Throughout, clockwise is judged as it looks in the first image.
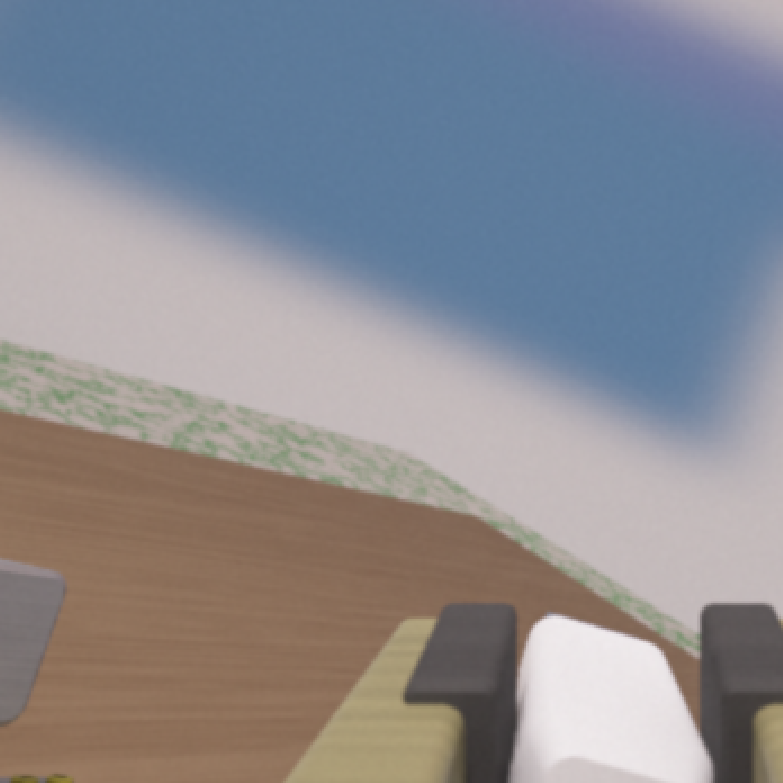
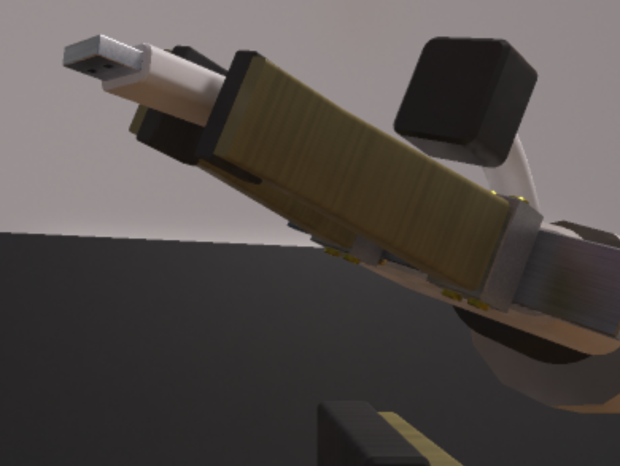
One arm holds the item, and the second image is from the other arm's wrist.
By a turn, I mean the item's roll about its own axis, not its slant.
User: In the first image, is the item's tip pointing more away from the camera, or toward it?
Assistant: away
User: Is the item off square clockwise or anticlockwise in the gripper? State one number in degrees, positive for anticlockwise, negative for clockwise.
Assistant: -16
